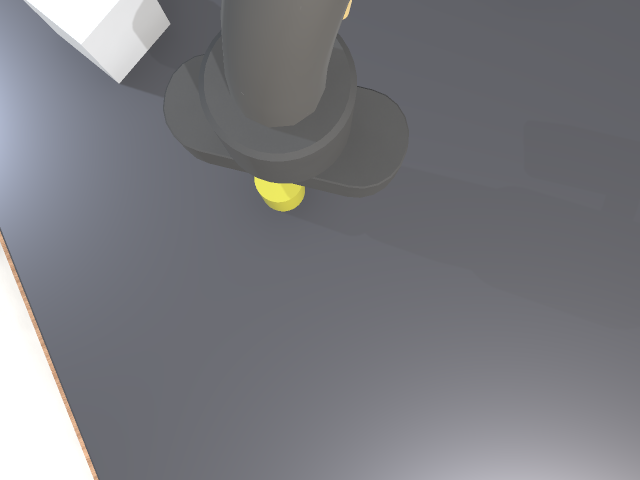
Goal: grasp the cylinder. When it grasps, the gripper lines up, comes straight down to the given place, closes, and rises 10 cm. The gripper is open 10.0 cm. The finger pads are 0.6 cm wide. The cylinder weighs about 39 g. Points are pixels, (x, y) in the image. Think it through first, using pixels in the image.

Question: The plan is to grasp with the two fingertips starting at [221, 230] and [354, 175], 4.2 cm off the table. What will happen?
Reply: Way in: clear.
The fingers overlap it by 0.7 cm from their tips.
They meet a corner or a slope.
That's too steep for friction to hold.
Answer: It slips out as the fingers close.
